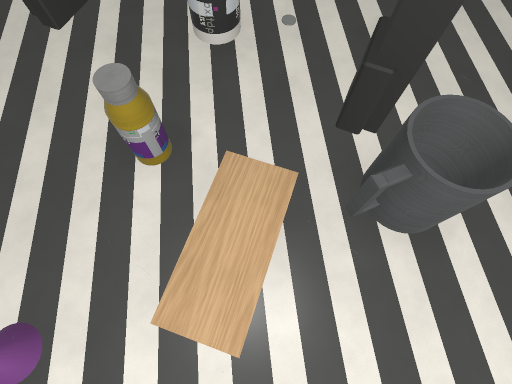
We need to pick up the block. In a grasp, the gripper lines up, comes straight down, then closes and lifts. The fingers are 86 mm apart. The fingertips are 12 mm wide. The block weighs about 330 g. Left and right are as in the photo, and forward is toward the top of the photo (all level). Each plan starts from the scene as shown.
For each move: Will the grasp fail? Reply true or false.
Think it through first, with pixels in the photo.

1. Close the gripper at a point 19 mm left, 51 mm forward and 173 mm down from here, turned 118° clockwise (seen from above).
Open fingertips: [172, 199] and [251, 145]
Their height above the table: 39 mm
Way in: clear.
The fingers overlap it by 26 mm from their tips.
They meet a corner or a slope.
That's too steep for friction to hold.
Answer: true

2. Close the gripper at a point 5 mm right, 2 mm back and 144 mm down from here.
Open fingertips: [185, 196] and [292, 240]
Their height above the table: 68 mm
Way in: clear.
Between the pads: nothing. They close 3 mm short of it.
Answer: true

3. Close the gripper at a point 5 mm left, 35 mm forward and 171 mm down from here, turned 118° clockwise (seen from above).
Open fingertips: [186, 216] and [266, 159]
Their height above the table: 41 mm
Way in: clear.
The fingers overlap it by 24 mm from their tips.
They meet a corner or a slope.
That's too steep for friction to hold.
Answer: true

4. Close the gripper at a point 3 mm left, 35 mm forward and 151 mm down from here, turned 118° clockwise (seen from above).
Open fingertips: [183, 207] and [270, 147]
Their height above the table: 61 mm
Way in: clear.
The fingers overlap it by 4 mm from their tips.
They meet a corner or a slope.
That's too steep for friction to hold.
Answer: true

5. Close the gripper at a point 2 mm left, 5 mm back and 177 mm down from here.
Open fingertips: [184, 214] and [279, 254]
Their height above the table: 35 mm
Way in: clear.
The fingers overlap it by 30 mm from their tips.
Width at the pads: 62 mm
Once gripped, the pads press on it about 5° from head-on.
Weight: about 330 g
Center of mass: [234, 249], 11 mm horizontally from the middle of where it's gripped
The pads can hold that.
Answer: false
